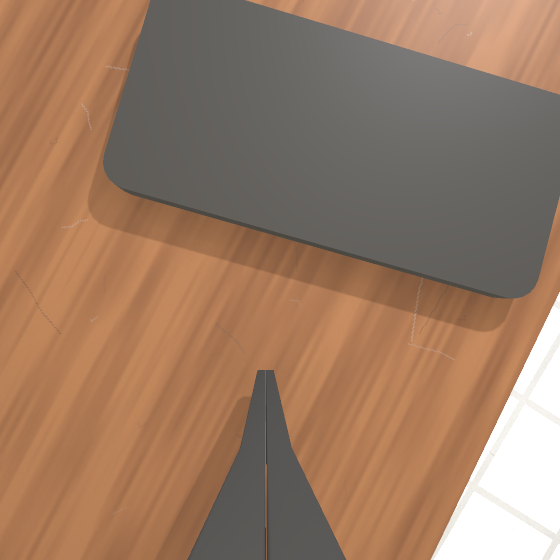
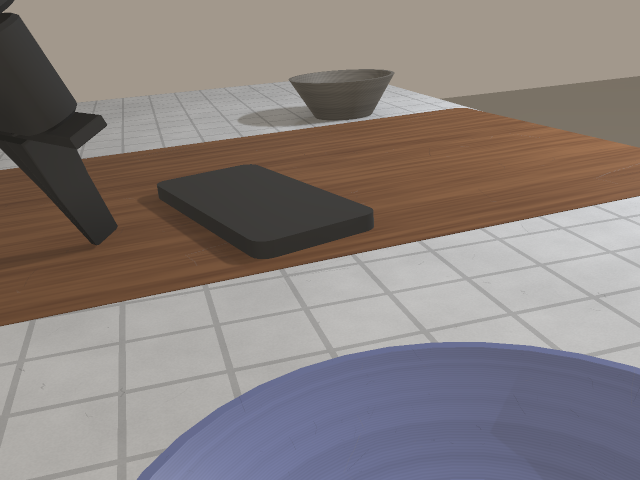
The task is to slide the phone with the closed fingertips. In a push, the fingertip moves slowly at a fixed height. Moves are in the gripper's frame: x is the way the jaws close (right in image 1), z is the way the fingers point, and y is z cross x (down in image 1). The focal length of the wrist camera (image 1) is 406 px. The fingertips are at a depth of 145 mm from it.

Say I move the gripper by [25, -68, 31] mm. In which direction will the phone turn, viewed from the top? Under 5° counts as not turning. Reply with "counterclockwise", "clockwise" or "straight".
straight
